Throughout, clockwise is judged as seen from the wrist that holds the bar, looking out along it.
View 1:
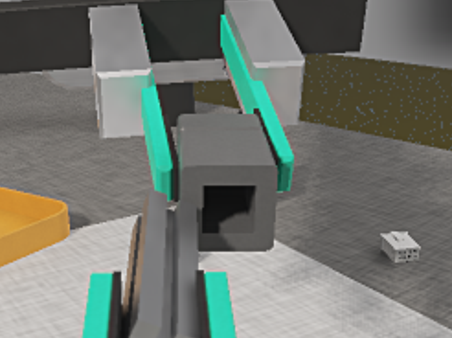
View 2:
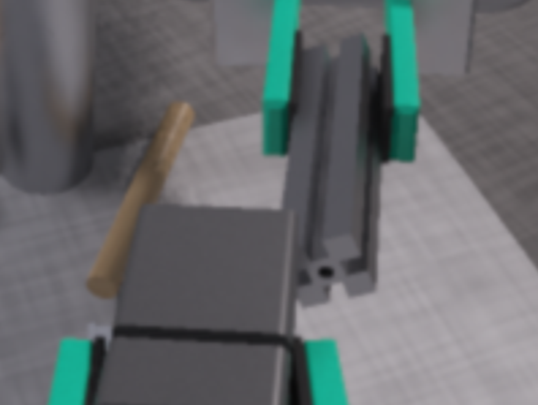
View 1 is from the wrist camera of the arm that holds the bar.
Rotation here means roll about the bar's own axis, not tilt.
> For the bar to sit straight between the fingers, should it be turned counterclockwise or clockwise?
Counterclockwise
